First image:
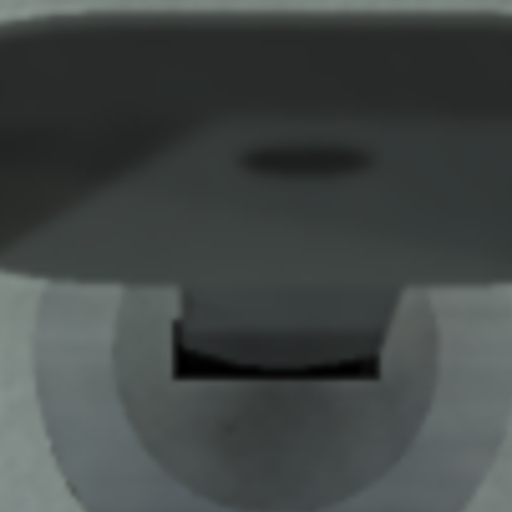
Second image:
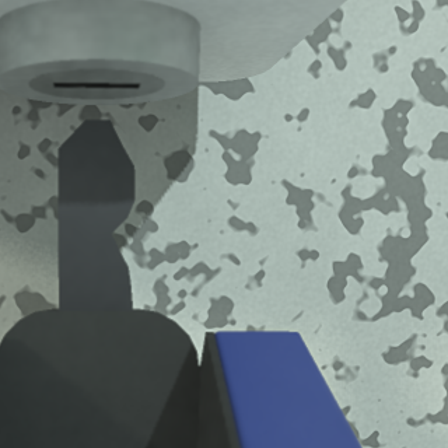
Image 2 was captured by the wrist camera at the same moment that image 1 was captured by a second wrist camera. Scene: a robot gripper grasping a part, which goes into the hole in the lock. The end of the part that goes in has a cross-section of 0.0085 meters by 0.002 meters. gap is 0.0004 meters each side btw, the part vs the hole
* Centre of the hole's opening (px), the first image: [276, 350]
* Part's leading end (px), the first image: [276, 343]
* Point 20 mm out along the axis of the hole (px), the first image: [291, 257]
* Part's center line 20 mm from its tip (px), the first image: [289, 245]
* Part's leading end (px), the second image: [97, 121]
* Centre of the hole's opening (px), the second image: [96, 85]
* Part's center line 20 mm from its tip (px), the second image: [96, 308]
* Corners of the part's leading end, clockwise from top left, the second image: [85, 119], [109, 119], [108, 122], [85, 122]
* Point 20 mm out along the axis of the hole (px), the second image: [95, 274]
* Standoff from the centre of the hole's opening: 3.7 mm
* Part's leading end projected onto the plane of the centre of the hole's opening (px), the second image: [97, 84]
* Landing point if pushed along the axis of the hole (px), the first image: [273, 357]
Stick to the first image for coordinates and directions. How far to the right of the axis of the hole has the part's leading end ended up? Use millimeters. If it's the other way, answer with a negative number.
-0.1
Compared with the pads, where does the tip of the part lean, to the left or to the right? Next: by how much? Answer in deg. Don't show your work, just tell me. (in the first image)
1° right
